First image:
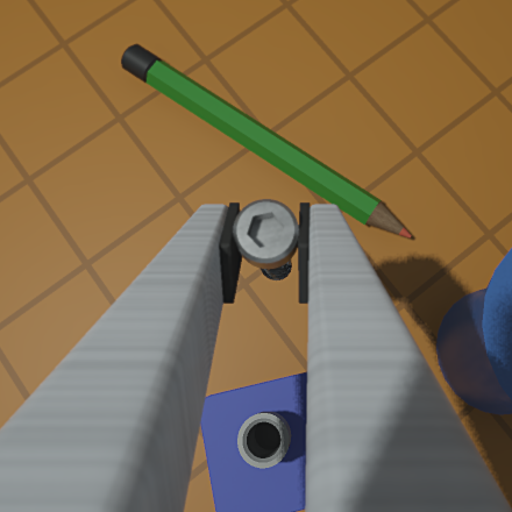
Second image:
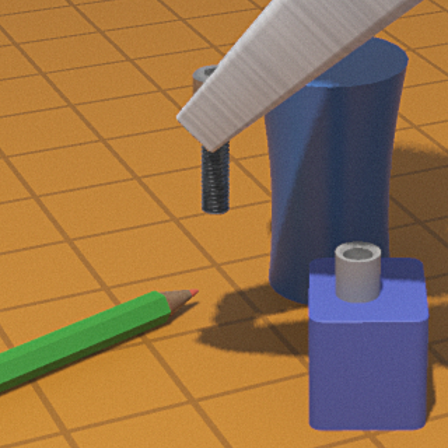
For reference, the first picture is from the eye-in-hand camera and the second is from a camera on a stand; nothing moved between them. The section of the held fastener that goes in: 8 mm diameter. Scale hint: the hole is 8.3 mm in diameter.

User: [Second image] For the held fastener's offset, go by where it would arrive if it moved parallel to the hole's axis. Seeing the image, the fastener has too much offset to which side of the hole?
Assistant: The left
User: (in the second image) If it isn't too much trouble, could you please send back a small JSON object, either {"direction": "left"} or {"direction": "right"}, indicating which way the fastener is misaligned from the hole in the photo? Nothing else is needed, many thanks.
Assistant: {"direction": "left"}
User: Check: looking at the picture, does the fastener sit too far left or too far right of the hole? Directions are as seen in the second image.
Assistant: Too far left
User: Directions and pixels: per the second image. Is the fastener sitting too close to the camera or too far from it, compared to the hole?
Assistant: Too far
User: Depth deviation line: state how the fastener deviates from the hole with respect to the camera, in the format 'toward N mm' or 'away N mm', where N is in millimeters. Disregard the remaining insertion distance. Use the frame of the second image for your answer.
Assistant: away 12.8 mm
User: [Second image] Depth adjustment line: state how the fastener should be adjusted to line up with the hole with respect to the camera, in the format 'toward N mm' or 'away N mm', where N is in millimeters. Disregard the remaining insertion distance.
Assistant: toward 12.8 mm
